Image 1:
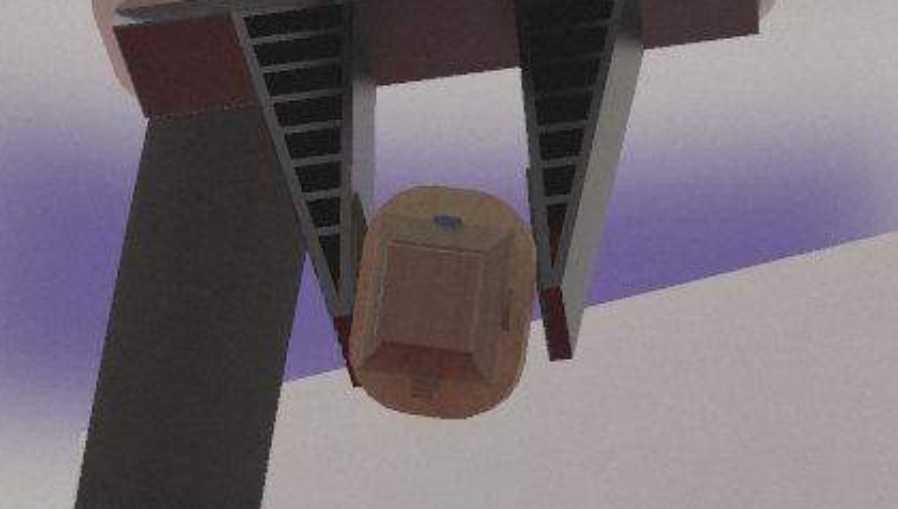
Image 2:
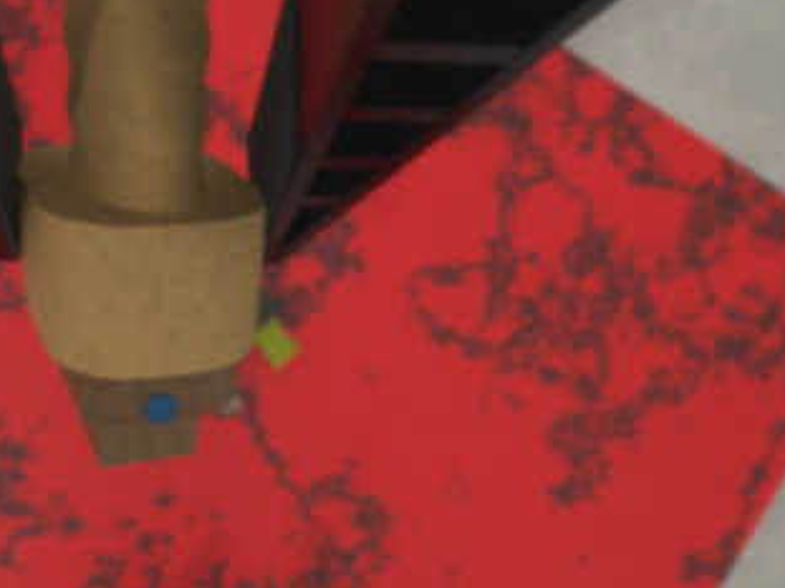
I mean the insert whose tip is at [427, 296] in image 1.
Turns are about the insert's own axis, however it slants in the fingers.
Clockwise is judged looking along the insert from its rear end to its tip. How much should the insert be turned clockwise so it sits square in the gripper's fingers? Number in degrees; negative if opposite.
+15
